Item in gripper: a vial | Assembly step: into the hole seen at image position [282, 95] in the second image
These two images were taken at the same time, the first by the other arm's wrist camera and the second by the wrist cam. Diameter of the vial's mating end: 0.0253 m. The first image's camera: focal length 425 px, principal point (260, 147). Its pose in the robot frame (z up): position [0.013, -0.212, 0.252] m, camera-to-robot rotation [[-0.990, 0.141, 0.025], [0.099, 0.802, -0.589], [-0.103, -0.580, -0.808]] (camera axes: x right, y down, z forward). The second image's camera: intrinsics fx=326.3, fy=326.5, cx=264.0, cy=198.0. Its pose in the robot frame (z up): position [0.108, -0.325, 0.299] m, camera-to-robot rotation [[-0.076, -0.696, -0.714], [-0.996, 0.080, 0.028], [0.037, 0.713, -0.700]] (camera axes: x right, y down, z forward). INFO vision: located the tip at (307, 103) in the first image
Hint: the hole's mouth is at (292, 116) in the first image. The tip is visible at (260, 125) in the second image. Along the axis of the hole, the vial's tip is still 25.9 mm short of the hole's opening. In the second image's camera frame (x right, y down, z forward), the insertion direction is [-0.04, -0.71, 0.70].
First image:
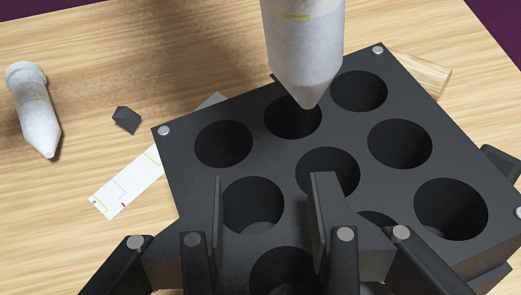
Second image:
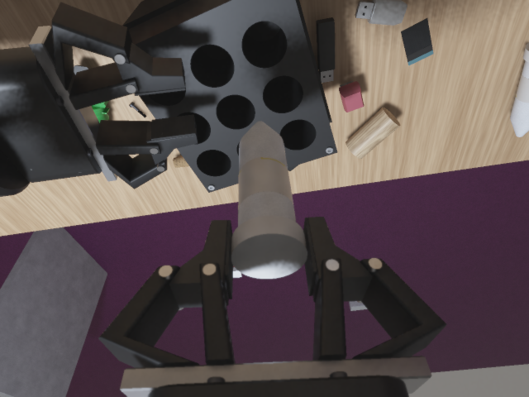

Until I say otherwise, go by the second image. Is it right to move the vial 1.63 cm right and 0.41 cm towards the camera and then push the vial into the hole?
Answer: Yes. It's already straight, so go ahead.
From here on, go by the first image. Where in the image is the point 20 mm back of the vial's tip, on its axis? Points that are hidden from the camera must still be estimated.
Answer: (305, 64)
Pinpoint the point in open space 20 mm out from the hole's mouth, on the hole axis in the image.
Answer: (290, 85)
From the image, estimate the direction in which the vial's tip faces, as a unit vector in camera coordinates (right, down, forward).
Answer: [0.13, 0.59, 0.80]
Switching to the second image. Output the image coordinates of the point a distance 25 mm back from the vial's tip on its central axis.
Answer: (261, 149)
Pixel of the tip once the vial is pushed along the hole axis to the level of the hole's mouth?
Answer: (258, 103)
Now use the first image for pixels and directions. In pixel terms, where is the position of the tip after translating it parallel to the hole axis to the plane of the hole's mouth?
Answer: (308, 142)
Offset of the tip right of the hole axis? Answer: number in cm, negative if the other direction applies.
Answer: 0.65
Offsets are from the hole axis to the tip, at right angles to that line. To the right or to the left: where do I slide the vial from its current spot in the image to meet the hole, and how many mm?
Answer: To the left, 6.5 mm
